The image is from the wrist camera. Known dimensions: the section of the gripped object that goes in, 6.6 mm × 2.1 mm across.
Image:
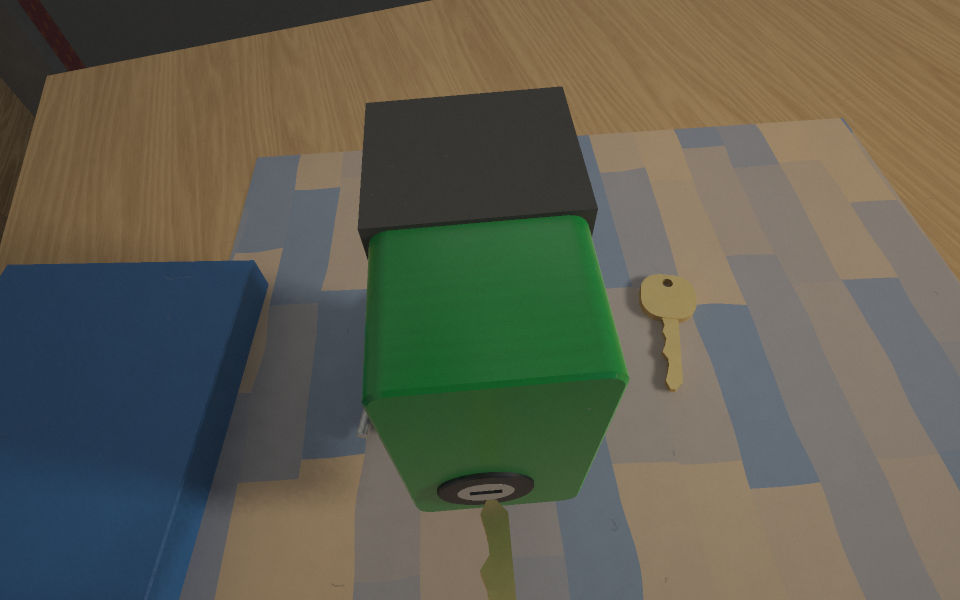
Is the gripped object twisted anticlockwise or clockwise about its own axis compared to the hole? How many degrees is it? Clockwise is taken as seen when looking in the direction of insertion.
0°
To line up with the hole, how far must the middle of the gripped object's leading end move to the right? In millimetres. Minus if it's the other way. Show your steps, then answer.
Tip at (491, 502), hole at (486, 492)
Gap along the axis ≈ 2.8 mm
Pushed straight in, it lands at (490, 488)
Its miss has a component of 4.5 px to the right
Scale that way ≈ 4.58 px/mm
Offset = 4.5 / 4.58 = 1.0 mm
=> -1.0
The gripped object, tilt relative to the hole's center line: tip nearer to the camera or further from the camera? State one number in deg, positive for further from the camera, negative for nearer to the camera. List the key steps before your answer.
If it were straight, the gripped object would be seen about 76° from end-on
It's seen about 59° from end-on
Its rear end leans 76 - 59 = 17° nearer to the camera, so its tip points further from the camera
=> 17
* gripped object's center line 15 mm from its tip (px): (496, 574)
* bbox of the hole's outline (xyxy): [469, 489, 502, 495]
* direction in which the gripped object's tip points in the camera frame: [-0.03, -0.63, 0.77]
